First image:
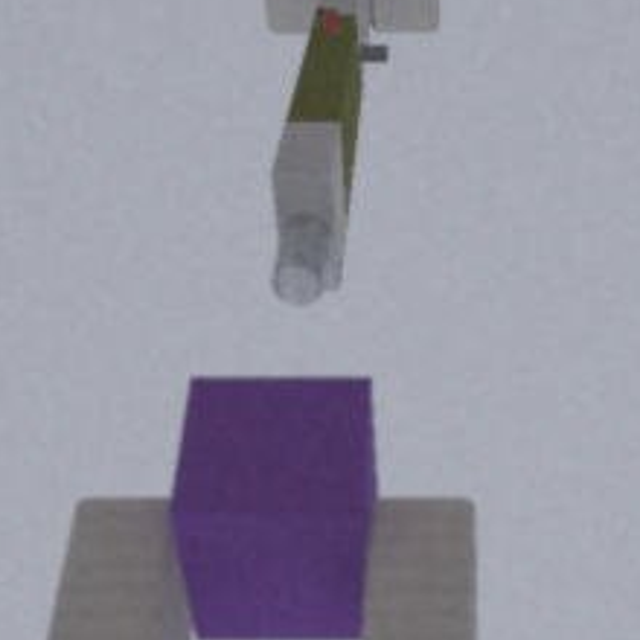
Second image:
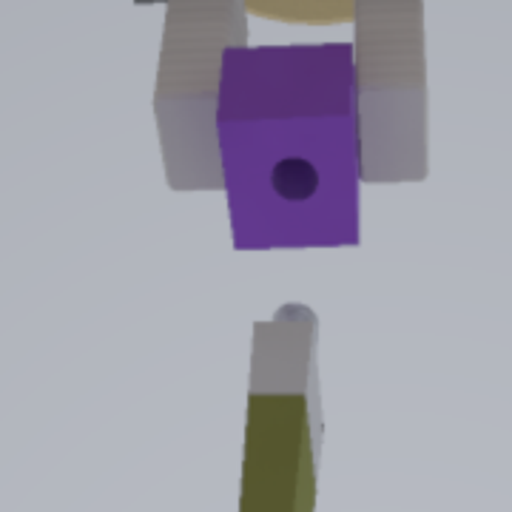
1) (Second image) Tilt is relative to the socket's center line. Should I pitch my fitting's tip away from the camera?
Yes.
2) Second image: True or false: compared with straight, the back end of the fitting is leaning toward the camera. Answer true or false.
false
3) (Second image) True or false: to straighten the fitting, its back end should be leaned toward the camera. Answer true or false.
true
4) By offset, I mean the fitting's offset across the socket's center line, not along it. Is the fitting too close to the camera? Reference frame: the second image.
No.
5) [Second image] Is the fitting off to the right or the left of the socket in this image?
The right
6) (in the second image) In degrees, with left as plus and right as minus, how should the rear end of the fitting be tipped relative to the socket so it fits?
-2°
